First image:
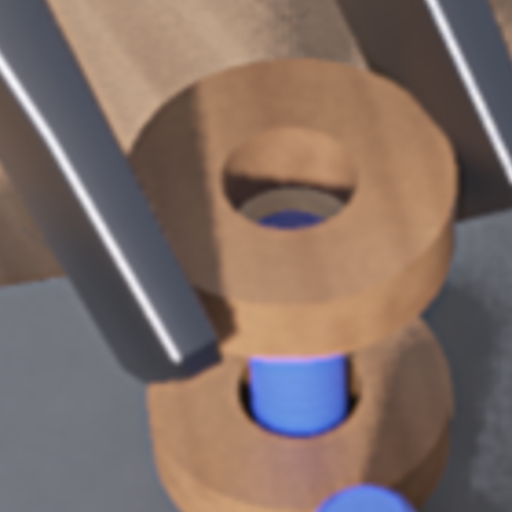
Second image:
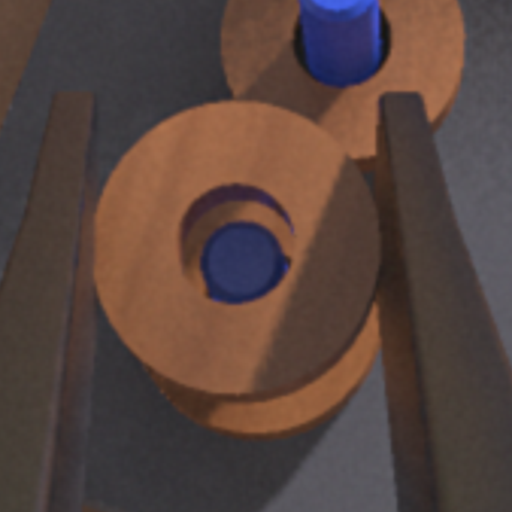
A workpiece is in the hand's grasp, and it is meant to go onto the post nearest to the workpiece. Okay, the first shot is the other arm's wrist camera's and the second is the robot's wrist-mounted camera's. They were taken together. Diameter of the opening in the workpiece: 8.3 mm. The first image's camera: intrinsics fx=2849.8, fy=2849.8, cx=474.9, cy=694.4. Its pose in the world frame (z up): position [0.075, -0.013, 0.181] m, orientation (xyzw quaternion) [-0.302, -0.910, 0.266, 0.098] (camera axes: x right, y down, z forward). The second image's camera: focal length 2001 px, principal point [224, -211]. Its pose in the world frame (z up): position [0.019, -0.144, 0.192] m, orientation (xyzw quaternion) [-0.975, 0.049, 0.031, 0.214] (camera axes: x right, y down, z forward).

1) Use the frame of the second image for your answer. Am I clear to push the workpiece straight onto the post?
Yes. It's lined up and straight, so guide it straight on.

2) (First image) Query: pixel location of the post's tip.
[291, 239]

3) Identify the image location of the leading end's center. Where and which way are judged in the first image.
[293, 237]

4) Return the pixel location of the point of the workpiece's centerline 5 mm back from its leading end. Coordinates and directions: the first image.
[289, 181]

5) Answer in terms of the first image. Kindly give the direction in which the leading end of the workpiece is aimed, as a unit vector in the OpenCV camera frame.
[-0.01, 0.54, 0.84]

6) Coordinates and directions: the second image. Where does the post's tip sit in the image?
[241, 260]

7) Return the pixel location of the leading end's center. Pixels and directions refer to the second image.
[240, 258]

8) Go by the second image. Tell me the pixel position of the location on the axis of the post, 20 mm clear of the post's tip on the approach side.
[218, 196]

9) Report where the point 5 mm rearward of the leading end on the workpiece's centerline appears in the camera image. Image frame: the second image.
[235, 244]

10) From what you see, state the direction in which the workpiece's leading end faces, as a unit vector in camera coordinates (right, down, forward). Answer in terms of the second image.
[0.08, 0.41, 0.91]

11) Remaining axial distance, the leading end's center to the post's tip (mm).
0.2 mm

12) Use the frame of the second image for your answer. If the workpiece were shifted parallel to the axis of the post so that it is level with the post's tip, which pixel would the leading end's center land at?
[240, 259]

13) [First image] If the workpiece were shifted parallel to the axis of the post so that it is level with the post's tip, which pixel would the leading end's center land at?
[293, 240]
